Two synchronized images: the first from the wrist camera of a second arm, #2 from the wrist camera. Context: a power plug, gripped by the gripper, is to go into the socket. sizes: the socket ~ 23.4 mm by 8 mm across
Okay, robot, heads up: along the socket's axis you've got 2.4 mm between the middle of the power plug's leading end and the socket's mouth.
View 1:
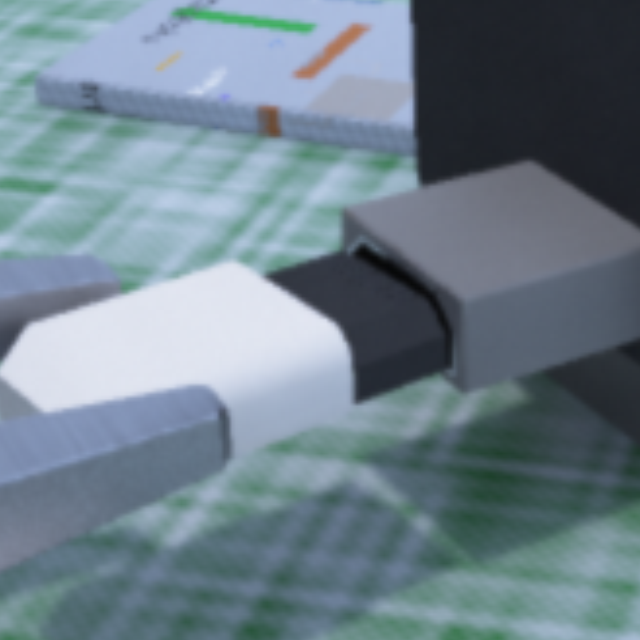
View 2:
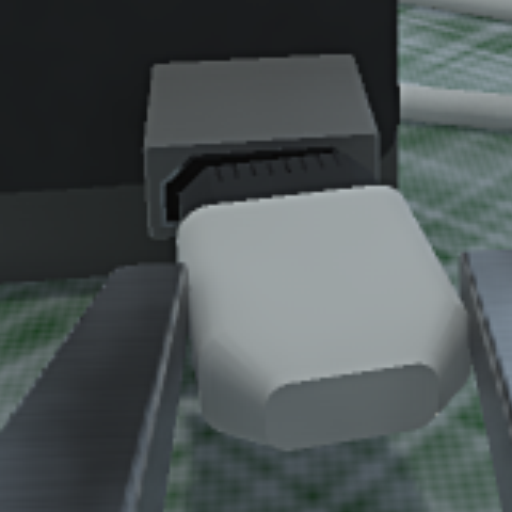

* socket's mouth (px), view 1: [399, 299]
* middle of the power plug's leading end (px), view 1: [386, 302]
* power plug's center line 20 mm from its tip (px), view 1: [230, 356]
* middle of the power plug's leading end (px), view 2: [276, 187]
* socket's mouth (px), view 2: [263, 185]
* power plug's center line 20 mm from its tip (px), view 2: [306, 273]
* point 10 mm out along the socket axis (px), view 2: [267, 225]
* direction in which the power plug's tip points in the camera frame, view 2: [-0.23, -0.26, 0.94]
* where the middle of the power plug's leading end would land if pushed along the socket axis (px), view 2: [275, 178]
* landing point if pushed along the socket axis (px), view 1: [405, 297]
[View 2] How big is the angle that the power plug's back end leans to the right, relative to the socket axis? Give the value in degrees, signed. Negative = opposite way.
6
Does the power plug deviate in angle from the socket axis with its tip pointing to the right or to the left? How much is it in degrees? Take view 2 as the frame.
left, 6°
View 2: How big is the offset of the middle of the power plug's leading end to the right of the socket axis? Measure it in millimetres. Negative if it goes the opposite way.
1.4
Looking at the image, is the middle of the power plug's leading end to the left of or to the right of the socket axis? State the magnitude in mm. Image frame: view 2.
right, 1.4 mm
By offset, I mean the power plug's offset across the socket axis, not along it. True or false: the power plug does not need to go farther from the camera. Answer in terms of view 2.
False
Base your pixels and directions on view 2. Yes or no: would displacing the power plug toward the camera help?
No
